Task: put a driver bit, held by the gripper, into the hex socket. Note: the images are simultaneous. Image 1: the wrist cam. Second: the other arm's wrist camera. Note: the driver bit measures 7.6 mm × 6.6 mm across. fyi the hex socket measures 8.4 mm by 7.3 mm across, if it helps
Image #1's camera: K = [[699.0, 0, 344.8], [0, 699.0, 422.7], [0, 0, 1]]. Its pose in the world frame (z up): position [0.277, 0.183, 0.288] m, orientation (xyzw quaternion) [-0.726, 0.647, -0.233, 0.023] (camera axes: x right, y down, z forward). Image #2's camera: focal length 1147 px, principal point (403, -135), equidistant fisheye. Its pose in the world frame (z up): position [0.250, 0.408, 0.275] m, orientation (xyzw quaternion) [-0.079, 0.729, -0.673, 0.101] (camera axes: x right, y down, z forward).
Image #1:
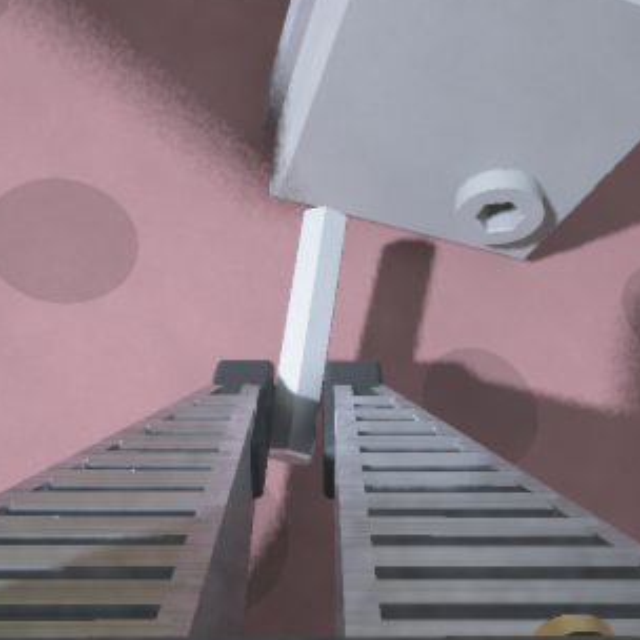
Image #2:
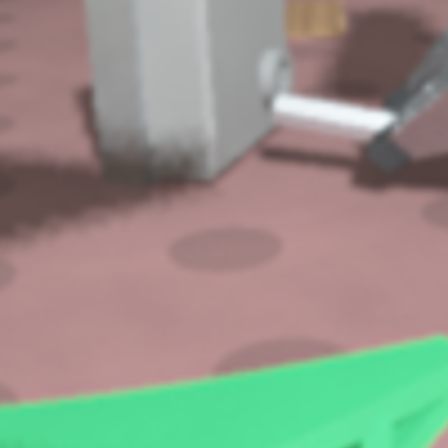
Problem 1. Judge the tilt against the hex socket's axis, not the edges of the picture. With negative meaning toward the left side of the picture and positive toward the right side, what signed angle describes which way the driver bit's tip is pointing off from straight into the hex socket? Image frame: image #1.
+5°
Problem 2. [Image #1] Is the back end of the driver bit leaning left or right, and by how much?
Left, 5°
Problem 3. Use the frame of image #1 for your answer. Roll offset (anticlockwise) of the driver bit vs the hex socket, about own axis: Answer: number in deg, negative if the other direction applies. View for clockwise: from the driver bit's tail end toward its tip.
+16
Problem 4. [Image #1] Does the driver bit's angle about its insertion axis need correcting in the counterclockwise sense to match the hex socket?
No.
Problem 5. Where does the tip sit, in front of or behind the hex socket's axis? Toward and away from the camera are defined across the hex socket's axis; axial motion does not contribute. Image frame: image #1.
In front
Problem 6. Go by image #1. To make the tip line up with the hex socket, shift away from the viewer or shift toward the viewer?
Away
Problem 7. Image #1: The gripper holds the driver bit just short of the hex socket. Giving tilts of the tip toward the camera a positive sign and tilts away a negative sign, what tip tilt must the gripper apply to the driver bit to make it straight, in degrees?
-6°
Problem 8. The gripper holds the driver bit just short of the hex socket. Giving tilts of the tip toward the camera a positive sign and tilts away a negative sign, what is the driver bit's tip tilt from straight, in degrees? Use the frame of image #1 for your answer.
+6°
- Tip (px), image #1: (326, 217)
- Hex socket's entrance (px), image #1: (498, 217)
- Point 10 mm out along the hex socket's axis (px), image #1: (500, 264)
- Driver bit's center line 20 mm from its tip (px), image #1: (308, 332)
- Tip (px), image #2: (277, 108)
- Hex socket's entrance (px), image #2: (284, 77)
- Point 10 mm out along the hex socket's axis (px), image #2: (319, 79)
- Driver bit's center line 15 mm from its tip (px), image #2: (336, 119)
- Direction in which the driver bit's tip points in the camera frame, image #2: [-0.95, -0.10, 0.28]
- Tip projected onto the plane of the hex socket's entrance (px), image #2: (237, 106)
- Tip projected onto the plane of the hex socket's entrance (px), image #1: (330, 166)
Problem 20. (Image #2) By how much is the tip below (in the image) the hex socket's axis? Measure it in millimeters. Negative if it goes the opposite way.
+7.8
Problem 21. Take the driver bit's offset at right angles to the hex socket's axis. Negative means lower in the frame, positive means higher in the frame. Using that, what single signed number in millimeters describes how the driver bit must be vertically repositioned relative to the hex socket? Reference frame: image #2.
+7.8 mm
